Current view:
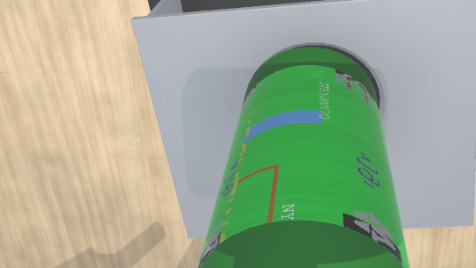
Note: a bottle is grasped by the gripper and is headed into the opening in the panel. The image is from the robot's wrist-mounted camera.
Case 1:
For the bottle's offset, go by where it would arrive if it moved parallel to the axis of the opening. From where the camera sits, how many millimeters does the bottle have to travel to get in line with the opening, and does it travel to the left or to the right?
2 mm, to the right
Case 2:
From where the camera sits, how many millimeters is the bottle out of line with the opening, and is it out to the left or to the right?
2 mm, to the left
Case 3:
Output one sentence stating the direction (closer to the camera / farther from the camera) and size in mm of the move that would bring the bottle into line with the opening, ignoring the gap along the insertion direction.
Move it 5 mm farther from the camera.
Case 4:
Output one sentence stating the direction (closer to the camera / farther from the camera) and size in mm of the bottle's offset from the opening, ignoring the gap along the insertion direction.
The bottle is 5 mm closer to the camera.
